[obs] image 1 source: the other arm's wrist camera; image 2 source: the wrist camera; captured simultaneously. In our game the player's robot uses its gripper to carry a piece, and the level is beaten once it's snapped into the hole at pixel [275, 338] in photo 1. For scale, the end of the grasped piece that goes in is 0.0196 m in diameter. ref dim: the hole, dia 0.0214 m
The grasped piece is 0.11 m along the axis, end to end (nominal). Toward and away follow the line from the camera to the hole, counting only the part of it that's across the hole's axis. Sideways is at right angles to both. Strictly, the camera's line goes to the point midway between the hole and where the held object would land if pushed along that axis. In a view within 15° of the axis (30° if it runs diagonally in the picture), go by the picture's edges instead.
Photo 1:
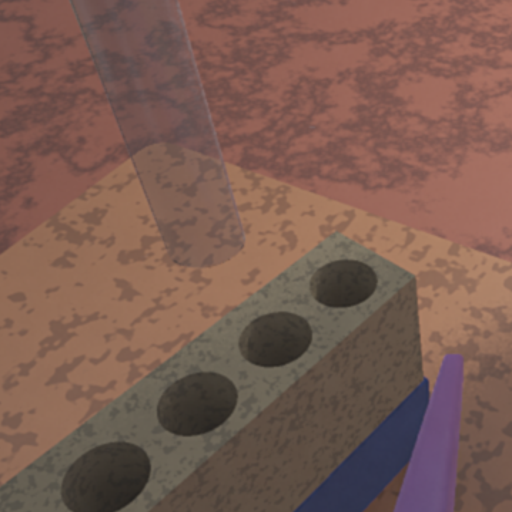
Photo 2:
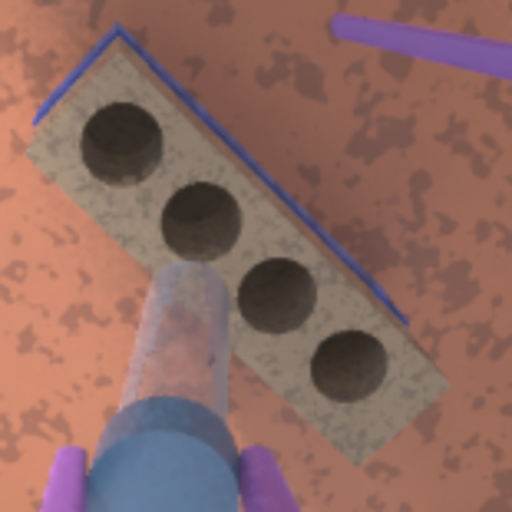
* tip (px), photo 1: x=207, y=246
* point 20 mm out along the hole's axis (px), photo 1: x=260, y=292
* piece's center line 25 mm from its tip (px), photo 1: x=179, y=162
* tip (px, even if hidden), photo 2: x=188, y=299
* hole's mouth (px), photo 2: x=201, y=222
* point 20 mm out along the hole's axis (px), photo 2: x=206, y=240
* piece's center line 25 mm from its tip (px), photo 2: x=184, y=331
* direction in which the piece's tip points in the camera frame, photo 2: [0.09, -0.38, 0.92]
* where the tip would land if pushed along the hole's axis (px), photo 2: x=180, y=264
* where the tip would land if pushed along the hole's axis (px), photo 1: x=238, y=328
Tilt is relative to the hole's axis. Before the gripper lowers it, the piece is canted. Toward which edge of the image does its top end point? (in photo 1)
Right
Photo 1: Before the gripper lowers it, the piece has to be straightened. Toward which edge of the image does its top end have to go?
Left
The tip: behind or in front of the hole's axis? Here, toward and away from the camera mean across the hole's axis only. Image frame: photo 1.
behind
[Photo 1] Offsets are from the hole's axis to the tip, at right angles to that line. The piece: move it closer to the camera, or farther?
Closer
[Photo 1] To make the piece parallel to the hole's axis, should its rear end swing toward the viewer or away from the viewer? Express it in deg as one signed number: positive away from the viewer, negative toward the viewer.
-5
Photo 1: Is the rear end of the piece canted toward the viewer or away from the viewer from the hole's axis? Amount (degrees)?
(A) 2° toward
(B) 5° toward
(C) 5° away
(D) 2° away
C
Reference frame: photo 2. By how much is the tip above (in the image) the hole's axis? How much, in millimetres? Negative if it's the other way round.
-11
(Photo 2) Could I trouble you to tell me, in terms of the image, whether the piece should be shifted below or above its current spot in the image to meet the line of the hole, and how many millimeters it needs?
Above, 11 mm
